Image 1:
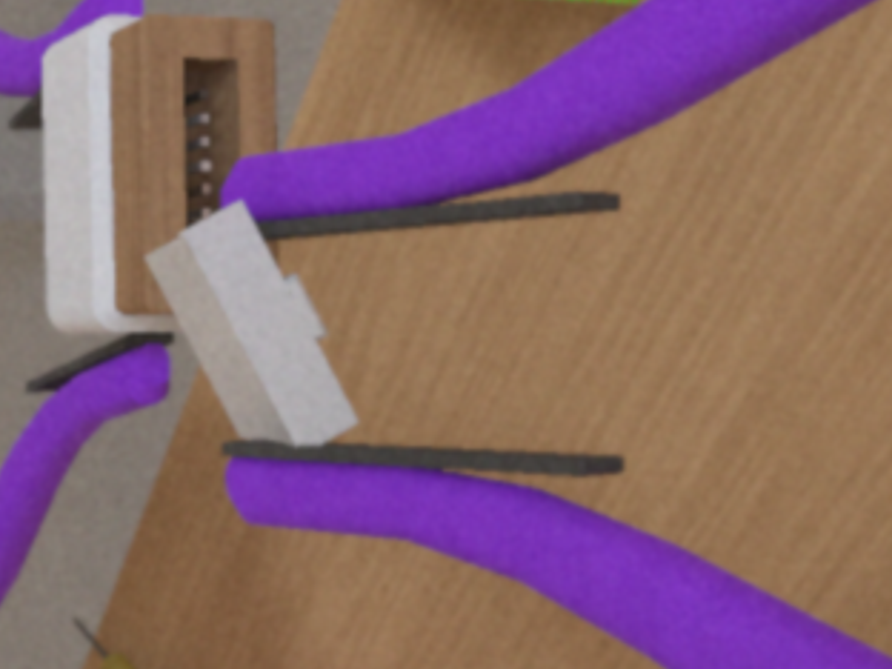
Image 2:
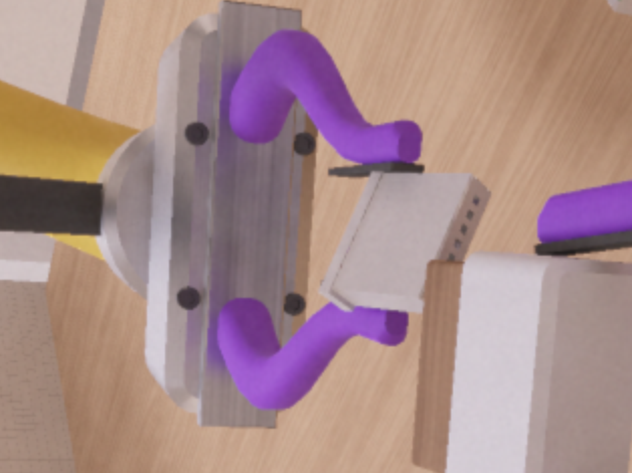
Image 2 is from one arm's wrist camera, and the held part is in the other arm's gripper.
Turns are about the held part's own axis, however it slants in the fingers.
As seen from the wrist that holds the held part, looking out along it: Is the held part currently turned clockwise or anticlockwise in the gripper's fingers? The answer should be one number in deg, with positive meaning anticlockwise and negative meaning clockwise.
27
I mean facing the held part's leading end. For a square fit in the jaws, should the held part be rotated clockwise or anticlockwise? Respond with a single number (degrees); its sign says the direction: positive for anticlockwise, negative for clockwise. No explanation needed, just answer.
27
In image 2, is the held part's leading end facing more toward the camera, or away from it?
toward
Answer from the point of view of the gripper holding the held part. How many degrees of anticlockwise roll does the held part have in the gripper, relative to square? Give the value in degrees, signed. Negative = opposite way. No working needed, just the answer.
27
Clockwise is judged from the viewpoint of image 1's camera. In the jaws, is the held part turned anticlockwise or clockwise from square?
anticlockwise
